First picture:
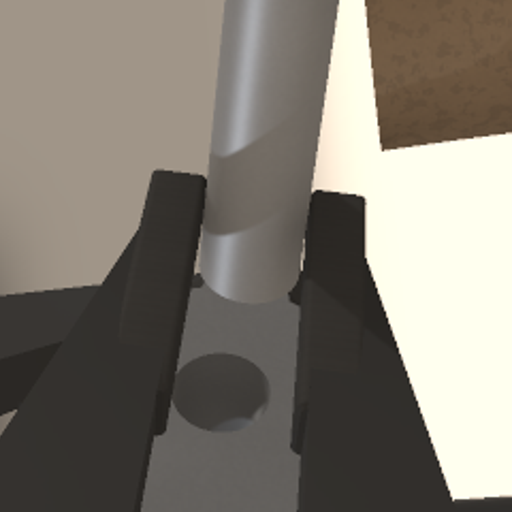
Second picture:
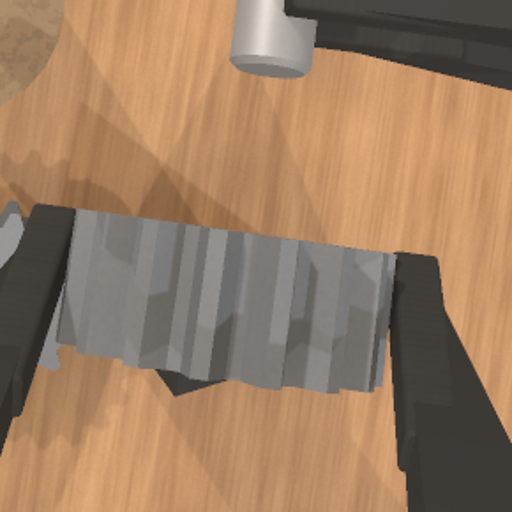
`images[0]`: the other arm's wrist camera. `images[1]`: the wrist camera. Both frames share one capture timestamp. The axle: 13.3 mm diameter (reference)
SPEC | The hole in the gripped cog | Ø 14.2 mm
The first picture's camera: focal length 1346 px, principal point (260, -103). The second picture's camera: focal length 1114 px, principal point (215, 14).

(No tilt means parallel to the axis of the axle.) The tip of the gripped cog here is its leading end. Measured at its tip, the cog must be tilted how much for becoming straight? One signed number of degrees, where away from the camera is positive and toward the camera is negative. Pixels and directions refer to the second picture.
+2.5°
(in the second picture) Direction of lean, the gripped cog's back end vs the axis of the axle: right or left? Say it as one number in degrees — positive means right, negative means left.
-0.7
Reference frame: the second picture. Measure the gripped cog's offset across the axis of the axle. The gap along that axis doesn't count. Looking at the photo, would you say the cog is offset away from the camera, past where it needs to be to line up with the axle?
No
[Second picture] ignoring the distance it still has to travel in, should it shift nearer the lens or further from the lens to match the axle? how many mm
further from the lens, 2.3 mm
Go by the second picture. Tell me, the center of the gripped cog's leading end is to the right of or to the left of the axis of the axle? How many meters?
0.0023 m left
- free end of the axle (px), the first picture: (248, 272)
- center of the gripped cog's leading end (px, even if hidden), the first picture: (221, 391)
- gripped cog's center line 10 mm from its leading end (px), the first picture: (218, 439)
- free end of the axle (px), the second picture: (269, 71)
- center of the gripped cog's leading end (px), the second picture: (234, 231)
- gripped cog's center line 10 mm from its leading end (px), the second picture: (225, 297)
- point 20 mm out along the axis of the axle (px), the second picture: (254, 196)
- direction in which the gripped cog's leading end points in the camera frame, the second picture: [0.14, -0.97, 0.18]
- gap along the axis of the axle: 0.0258 m
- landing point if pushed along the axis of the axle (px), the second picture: (255, 66)
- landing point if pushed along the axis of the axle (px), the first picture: (236, 255)
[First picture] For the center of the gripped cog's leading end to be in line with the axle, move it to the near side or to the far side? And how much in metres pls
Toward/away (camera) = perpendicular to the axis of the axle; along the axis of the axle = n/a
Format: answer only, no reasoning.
0.0028 m to the near side
